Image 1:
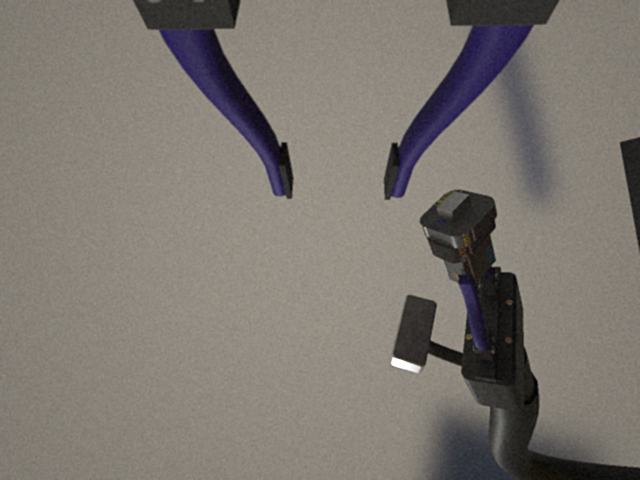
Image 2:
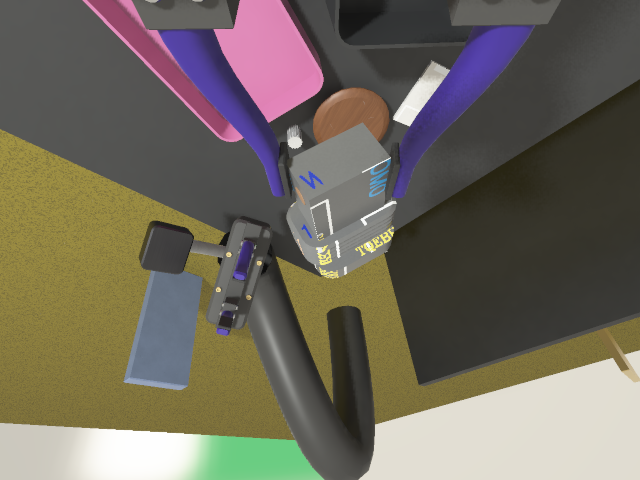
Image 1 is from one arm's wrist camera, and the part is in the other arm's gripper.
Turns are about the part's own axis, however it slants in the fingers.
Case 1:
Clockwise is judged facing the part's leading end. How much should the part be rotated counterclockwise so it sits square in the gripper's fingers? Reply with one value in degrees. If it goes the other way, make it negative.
30

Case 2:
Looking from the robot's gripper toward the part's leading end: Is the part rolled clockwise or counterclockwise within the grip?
counterclockwise

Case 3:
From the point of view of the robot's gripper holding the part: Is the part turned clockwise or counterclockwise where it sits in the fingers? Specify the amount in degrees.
30° counterclockwise

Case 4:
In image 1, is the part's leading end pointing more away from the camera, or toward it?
toward
